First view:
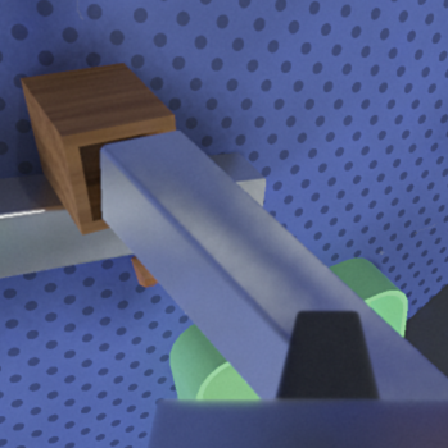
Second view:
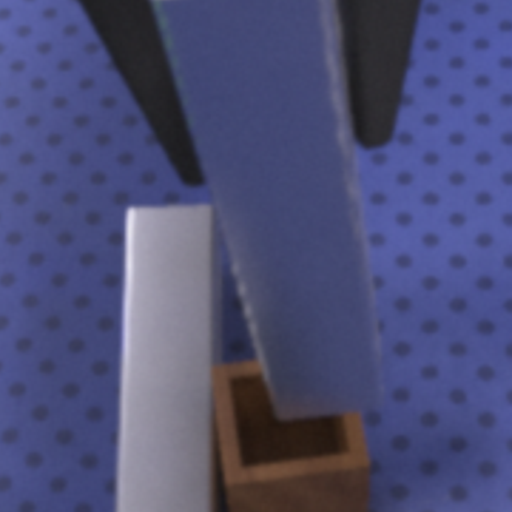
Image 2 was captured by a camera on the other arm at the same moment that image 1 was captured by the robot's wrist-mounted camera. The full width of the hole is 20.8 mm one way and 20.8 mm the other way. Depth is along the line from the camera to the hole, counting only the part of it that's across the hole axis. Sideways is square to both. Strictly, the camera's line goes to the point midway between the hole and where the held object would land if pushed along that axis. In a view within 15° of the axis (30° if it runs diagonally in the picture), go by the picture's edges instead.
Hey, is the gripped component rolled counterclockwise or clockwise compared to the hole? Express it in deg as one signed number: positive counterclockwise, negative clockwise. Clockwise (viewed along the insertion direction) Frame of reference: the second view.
-5
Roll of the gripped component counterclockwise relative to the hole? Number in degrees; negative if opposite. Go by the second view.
-5
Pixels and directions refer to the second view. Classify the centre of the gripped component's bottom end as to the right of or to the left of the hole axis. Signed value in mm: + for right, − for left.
7.5
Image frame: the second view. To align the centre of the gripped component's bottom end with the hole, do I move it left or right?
Left
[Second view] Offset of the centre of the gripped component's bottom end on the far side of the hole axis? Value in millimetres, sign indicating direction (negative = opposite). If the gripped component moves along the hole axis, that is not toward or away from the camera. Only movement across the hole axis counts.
1.5
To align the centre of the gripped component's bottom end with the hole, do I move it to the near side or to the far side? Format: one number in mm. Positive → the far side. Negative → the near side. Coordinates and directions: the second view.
-1.5
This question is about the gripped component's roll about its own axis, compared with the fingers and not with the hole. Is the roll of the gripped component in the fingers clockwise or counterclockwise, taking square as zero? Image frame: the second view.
Clockwise
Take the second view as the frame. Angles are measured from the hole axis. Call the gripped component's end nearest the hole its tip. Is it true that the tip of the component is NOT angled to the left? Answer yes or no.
yes
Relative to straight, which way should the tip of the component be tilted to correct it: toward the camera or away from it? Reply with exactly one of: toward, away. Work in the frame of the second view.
toward
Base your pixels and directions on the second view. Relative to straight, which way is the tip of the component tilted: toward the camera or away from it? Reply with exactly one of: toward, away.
away
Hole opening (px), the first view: (127, 176)
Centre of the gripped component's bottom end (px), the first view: (142, 176)
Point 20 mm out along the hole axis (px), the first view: (159, 217)
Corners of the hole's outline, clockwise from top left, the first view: (78, 146), (163, 129), (170, 201), (92, 221)
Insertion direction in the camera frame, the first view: [-0.54, -0.61, 0.58]
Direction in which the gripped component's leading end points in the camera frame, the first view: [-0.64, -0.63, 0.45]
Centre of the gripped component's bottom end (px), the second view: (326, 365)
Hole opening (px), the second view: (288, 414)
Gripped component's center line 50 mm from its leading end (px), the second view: (296, 220)
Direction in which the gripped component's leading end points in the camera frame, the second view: [0.17, 0.31, 0.94]
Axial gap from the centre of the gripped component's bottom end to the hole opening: 13.7 mm
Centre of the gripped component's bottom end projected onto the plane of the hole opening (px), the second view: (327, 406)
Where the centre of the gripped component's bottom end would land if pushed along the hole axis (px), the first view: (120, 149)
